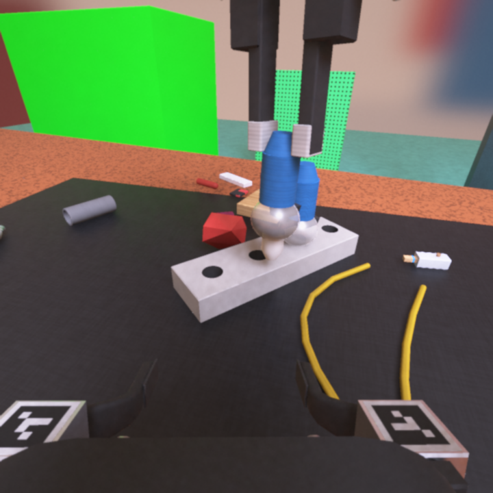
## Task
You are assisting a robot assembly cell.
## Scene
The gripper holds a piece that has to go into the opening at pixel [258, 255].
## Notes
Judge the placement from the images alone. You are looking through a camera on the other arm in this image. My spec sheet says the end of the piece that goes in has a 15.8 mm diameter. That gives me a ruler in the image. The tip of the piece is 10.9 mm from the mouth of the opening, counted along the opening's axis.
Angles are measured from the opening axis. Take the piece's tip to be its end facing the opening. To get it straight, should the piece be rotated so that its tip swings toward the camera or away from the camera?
Away from the camera
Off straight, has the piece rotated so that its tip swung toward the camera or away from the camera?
Toward the camera
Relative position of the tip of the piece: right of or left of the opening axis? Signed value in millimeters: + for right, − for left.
+10.0
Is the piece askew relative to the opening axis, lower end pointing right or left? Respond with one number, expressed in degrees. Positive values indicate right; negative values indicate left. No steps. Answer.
-2
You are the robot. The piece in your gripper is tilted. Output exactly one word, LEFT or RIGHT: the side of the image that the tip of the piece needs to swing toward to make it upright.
RIGHT
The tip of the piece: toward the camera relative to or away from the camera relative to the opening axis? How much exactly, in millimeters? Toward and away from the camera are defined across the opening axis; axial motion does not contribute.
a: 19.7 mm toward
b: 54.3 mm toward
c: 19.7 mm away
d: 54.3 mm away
a
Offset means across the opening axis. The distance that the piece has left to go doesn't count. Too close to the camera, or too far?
Too close.
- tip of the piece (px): (271, 257)
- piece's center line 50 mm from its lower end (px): (277, 192)
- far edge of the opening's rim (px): (258, 249)
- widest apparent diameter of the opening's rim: 20 px
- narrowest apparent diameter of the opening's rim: 11 px
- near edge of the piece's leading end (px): (271, 260)
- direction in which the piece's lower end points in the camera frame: [-0.05, 0.87, 0.49]
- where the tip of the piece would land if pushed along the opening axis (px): (270, 269)
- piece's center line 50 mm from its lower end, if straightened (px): (275, 193)
